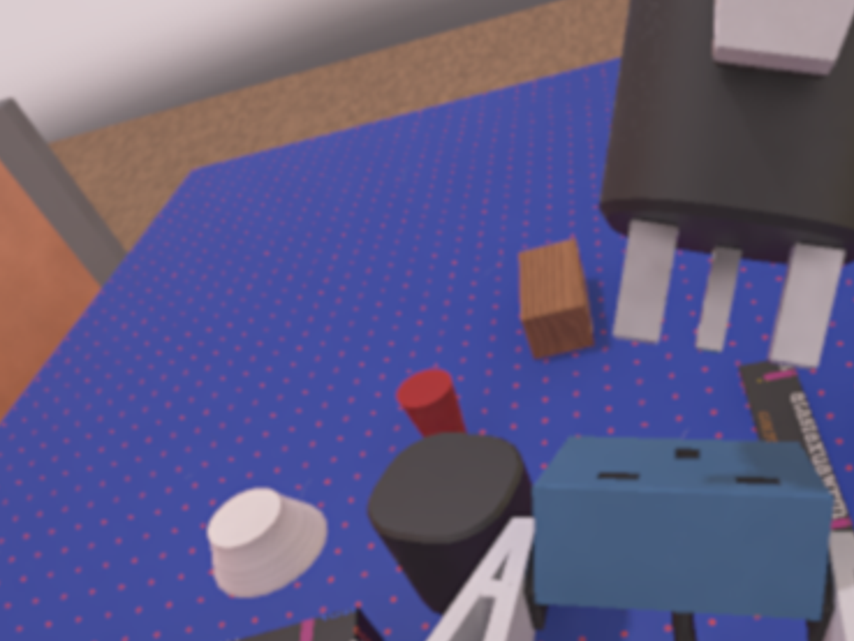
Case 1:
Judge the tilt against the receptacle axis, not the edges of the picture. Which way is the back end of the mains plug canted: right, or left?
It's canted right.

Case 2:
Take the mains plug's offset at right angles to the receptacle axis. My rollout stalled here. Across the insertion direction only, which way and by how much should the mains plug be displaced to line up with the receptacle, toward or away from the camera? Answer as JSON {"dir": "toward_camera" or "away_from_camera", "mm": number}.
{"dir": "away_from_camera", "mm": 7}

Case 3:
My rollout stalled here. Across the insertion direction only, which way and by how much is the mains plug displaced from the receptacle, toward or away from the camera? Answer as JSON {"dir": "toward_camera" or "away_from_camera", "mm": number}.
{"dir": "toward_camera", "mm": 7}

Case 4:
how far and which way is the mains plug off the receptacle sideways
3 mm right

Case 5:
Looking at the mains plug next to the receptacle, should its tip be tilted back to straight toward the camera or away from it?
Its tip should be tilted back away from the camera.

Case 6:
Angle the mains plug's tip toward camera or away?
away
